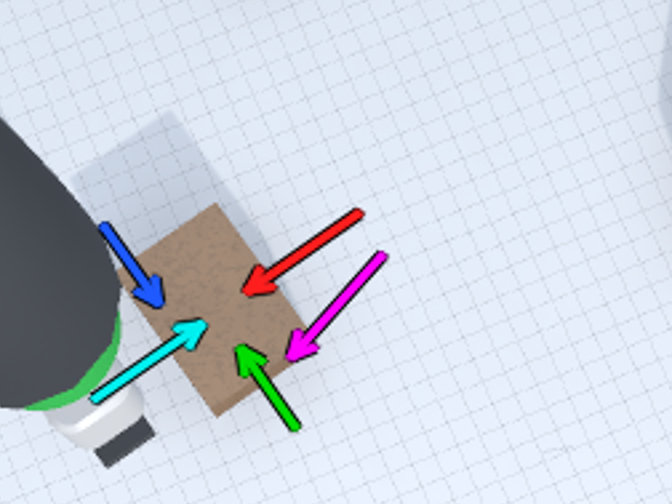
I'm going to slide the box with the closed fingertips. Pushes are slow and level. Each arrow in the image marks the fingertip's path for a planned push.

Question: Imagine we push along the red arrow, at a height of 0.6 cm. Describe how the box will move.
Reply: It slides along with almost no turn.
